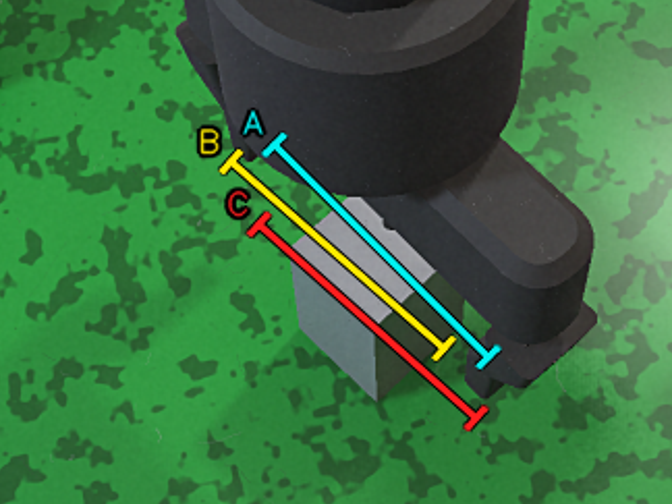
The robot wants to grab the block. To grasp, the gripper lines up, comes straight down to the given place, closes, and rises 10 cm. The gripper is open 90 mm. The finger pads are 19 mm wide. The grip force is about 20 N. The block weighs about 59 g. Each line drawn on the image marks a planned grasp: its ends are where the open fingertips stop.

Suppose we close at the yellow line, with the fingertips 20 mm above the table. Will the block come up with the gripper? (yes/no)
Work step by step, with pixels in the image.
Open fingertips: (231, 161) and (443, 348)
Way in: clear.
The fingers overlap it by 34 mm from their tips.
Width at the pads: 33 mm
Once gripped, the pads press on it head-on.
Weight: about 59 g
Center of mass: (379, 287), 1 mm horizontally from the middle of where it's gripped
The pads can hold that.
Answer: yes
